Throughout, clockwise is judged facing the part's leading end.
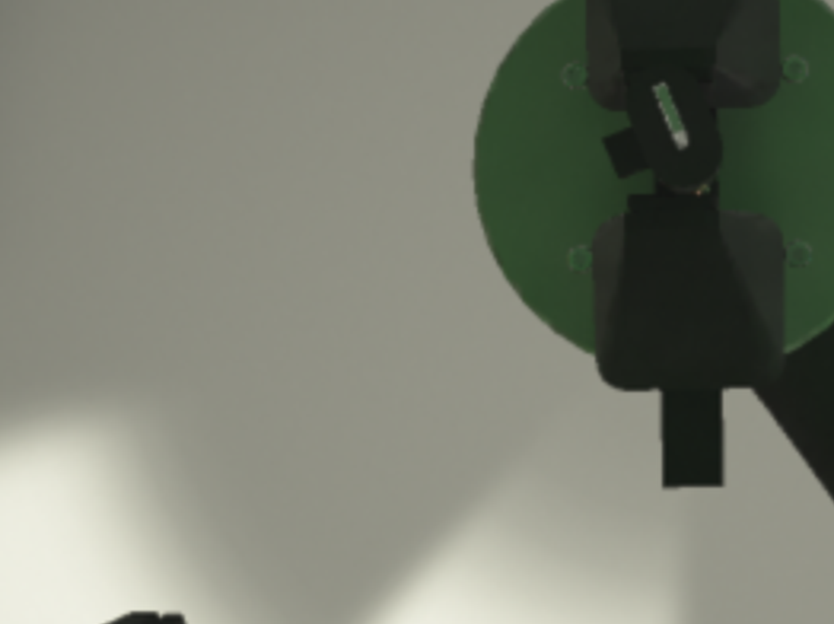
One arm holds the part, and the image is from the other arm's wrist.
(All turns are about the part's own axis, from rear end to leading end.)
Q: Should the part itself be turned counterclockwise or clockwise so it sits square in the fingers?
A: clockwise
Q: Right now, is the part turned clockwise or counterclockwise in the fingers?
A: counterclockwise
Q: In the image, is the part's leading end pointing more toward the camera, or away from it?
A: toward
